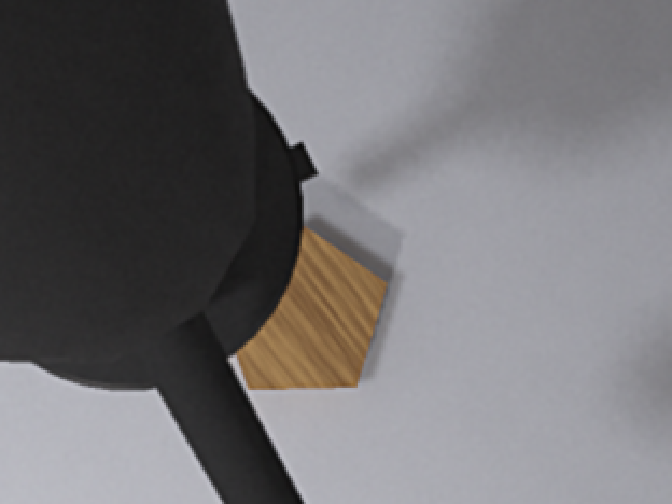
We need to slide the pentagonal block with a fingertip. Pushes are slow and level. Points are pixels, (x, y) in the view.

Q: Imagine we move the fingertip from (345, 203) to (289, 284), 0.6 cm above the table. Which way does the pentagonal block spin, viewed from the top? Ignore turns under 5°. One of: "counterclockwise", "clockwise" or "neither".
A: counterclockwise

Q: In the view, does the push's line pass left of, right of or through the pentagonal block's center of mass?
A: Left of it

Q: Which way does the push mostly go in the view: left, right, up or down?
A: down
